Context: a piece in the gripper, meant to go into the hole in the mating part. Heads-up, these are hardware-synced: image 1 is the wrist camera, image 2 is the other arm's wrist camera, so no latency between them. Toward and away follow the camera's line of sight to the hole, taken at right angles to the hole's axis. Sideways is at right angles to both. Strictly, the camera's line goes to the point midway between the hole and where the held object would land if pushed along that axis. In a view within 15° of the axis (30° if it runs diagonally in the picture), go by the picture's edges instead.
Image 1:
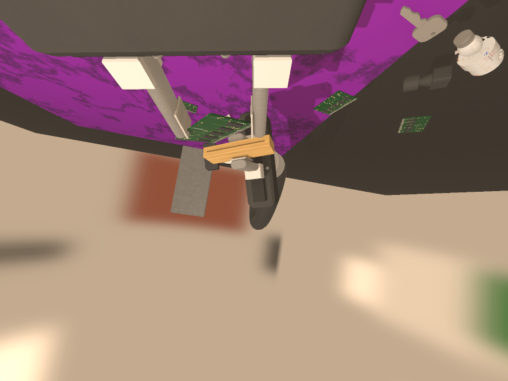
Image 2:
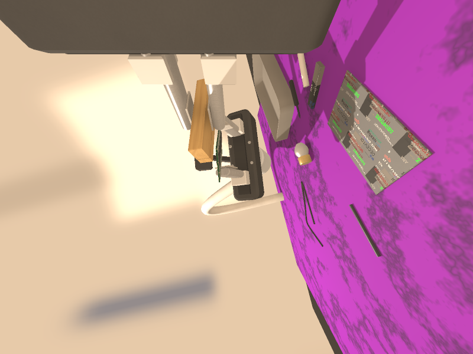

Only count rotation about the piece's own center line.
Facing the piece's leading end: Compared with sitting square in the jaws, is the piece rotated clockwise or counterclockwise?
clockwise

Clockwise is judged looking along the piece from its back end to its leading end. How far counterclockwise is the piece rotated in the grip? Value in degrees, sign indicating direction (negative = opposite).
6

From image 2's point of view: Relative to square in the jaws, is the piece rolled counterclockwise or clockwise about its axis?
clockwise

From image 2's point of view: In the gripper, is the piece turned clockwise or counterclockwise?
clockwise
